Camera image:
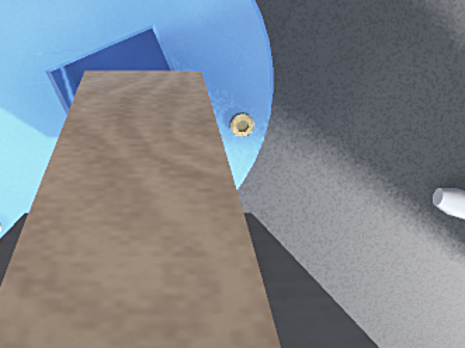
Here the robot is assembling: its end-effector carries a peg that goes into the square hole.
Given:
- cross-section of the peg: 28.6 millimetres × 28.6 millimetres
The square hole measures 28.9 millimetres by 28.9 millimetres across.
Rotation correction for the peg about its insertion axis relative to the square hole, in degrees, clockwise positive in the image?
-23.2
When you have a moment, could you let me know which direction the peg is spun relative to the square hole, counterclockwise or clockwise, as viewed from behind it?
Clockwise
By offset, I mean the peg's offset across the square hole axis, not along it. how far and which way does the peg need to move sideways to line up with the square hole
4.9 mm left
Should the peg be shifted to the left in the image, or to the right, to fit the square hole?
It should be shifted to the left.
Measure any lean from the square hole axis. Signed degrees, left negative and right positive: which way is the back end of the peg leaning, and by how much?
-2.4°
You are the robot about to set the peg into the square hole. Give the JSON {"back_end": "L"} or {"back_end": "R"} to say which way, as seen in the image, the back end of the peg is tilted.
{"back_end": "L"}
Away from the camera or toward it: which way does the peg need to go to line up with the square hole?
toward
